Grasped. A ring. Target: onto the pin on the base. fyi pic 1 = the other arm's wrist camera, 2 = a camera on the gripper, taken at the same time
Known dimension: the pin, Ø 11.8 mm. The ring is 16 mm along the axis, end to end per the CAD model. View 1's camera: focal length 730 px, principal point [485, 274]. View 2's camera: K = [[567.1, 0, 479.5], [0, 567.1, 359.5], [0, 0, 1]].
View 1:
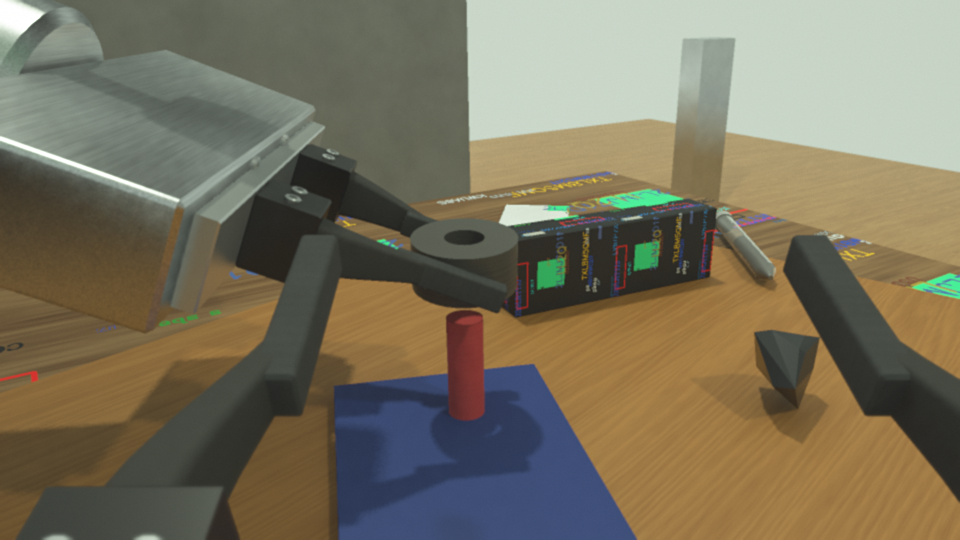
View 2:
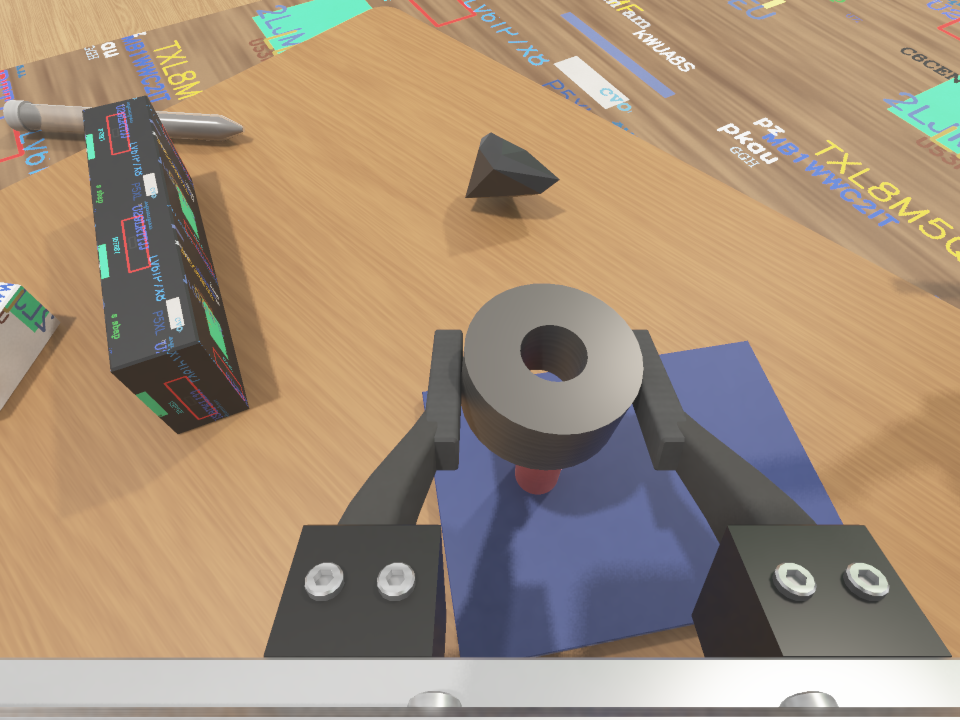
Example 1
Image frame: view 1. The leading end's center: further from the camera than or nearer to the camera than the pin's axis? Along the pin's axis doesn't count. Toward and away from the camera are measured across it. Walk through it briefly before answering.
View 1: leading end at [464, 284], pin at [464, 317]
View 2: leading end at [539, 395], pin at [549, 417]
Let g be the gap along the axis, d the offset away from view 1's camera, and s the offset to the right in view 1
s ≈ 0.3 mm
In view 1 it looks 10.2 mm out along the axis: 0.91 g + 0.41 d = 10.2
In view 2 it looks -3.1 mm across the axis (right is positive): -0.96 d - 0.27 s = -3.1
Solving: g = 9.8 mm, d = 3.1 mm
=> further
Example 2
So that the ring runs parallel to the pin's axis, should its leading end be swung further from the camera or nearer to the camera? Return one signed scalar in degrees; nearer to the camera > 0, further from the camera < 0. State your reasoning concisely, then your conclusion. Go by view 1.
If it were straight, the ring would be seen about 69° from end-on
It's seen about 64° from end-on
Its upper end leans 69 - 64 = 5° nearer to the camera, so its leading end points further from the camera
=> 5
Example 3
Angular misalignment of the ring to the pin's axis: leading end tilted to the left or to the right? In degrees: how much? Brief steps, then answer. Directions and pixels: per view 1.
Leading end at [464, 284]
10 mm back along its center line: [464, 255]
If it were straight, that would be at [463, 254]
The difference has a component of 0.5 px to the right
At about 3.24 px/mm, that's 0.5 / 3.24 = 0.2 mm
Its upper end leans asin(0.2 / 10) = 1° that way, so its leading end points to the left
=> 1° left
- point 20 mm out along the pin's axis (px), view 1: [463, 257]
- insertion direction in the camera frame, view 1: [0.01, 0.94, 0.35]
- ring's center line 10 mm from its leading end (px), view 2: [548, 369]
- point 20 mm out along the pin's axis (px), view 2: [560, 371]
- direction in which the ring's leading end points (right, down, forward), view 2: [-0.08, 0.54, 0.84]
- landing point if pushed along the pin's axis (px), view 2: [535, 416]
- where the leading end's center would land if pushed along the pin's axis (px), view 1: [465, 313]
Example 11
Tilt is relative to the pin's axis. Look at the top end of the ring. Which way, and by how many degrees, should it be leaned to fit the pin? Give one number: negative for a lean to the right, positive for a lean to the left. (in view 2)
+4°
